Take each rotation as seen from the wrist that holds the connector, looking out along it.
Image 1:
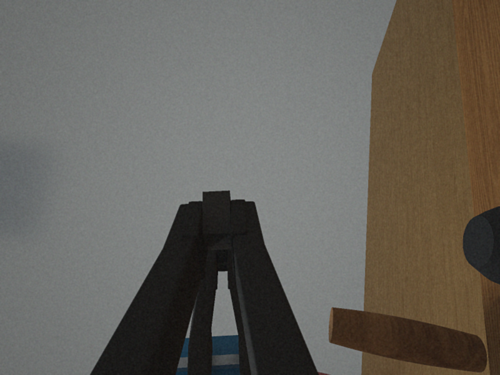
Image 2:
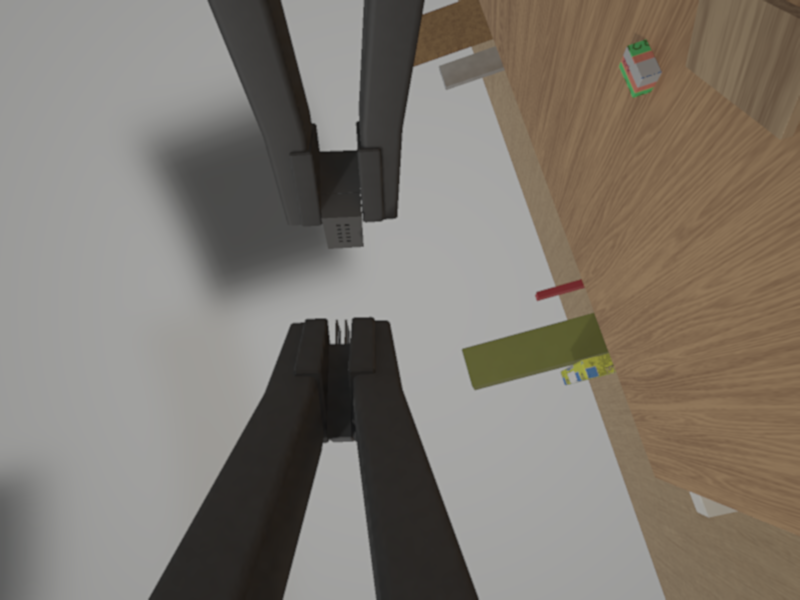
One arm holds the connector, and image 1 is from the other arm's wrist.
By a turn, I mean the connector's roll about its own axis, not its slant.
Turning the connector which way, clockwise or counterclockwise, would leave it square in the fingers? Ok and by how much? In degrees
0 deg
